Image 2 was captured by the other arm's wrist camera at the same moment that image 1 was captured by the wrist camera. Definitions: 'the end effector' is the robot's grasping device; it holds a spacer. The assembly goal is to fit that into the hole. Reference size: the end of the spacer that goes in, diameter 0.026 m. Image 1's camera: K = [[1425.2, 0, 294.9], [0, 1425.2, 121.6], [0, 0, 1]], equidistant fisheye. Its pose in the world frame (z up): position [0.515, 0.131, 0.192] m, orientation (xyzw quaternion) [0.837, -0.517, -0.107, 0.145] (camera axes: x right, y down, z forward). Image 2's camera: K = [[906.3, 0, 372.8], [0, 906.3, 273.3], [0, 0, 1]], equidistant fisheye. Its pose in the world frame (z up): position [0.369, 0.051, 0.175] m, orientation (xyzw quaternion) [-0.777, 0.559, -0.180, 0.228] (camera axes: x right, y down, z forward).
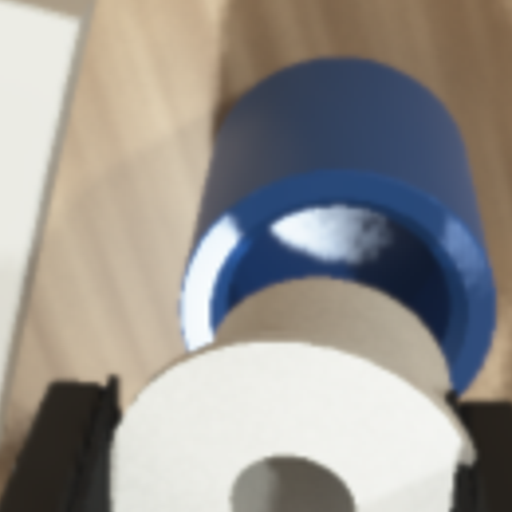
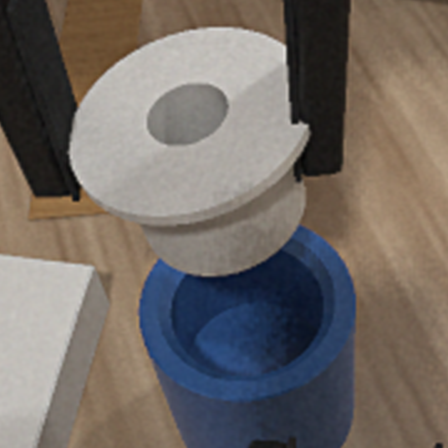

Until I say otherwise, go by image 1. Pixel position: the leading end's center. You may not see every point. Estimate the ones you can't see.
(326, 388)
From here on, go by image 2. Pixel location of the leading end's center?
(223, 205)
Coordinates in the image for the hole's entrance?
(245, 301)
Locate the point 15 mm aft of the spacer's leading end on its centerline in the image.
(198, 143)
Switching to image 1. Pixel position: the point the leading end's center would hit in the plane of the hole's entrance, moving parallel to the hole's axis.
(328, 290)
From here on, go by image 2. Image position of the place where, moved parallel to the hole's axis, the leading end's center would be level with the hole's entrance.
(237, 284)
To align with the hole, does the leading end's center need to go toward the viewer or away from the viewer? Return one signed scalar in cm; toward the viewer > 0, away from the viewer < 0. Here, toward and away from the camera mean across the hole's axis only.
0.38
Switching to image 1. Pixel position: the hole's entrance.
(338, 317)
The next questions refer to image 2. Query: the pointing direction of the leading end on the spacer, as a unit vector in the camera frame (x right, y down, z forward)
[0.11, 0.54, 0.84]
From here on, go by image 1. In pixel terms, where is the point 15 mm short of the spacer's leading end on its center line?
(303, 469)
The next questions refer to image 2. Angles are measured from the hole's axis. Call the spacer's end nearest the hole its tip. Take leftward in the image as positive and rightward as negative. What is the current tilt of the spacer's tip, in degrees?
-8°
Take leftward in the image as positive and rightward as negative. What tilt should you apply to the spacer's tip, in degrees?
8°
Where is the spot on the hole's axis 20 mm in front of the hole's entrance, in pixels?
(234, 233)
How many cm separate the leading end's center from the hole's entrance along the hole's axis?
2.24 cm
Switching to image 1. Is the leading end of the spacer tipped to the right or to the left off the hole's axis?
Right
